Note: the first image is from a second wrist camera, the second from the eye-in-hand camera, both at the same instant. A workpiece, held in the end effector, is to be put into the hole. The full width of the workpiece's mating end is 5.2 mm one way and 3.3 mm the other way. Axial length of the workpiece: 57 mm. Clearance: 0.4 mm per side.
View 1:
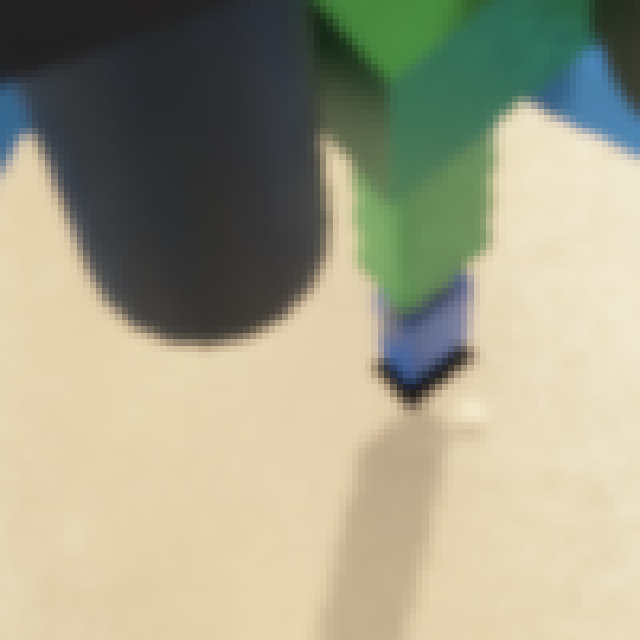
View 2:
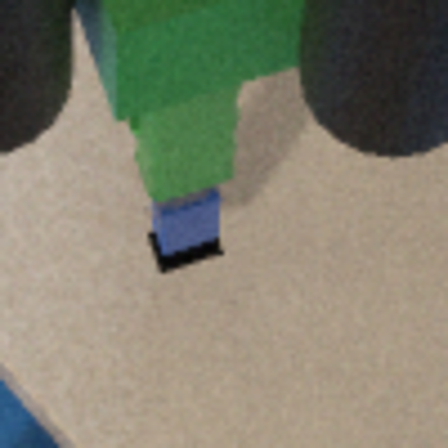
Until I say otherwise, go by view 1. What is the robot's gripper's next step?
It's lined up and straight, so slide it straight in.
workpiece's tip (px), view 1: [424, 343]
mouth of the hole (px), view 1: [424, 361]
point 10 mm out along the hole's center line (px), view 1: [423, 312]
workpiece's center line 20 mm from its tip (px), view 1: [423, 233]
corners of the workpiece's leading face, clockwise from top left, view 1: [377, 349], [438, 300], [470, 337], [409, 385]
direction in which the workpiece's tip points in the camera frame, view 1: [0.00, 0.17, 0.99]
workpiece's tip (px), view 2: [185, 230]
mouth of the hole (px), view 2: [185, 243]
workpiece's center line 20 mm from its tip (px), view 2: [185, 153]
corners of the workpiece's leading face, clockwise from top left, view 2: [151, 223], [206, 205], [218, 238], [163, 256]
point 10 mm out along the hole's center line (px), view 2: [185, 208]
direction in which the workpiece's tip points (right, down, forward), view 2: [0.00, 0.17, 0.99]
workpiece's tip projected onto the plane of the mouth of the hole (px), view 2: [185, 243]
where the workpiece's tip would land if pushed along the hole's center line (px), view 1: [424, 361]
